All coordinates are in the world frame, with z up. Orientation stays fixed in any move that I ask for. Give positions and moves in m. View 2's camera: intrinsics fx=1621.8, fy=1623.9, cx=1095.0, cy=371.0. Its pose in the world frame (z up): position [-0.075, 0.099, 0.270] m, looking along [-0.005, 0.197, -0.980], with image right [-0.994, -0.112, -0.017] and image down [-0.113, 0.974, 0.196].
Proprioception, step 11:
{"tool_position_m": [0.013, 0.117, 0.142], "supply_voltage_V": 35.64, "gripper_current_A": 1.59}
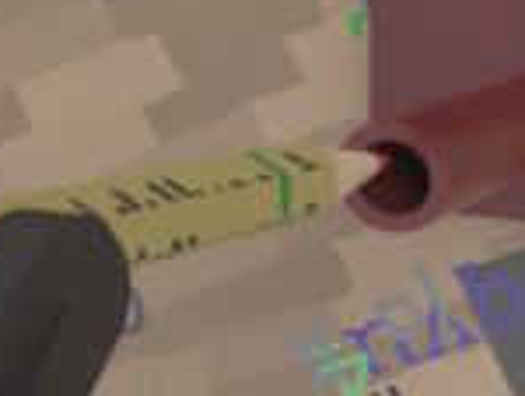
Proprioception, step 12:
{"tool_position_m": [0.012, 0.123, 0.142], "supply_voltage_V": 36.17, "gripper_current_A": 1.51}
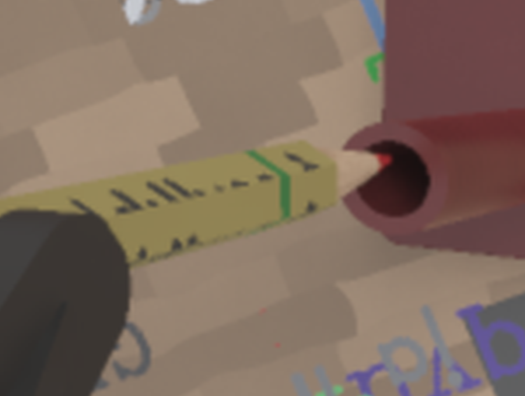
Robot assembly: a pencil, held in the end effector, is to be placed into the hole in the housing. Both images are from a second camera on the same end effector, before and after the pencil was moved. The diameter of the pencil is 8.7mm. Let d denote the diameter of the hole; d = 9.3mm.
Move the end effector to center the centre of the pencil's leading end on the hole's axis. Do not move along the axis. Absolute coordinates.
[0.012, 0.125, 0.142]
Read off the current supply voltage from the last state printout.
36.17 V
